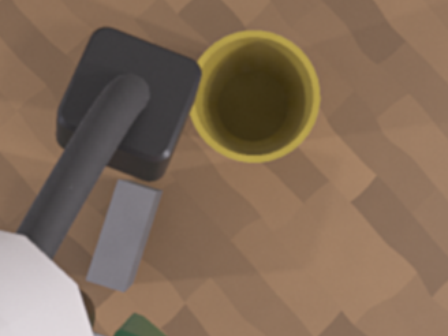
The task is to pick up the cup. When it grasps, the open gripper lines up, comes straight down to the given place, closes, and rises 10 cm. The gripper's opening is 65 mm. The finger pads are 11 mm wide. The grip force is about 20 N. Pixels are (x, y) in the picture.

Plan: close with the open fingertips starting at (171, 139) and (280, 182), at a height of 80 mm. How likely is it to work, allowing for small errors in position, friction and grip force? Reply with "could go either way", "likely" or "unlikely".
unlikely
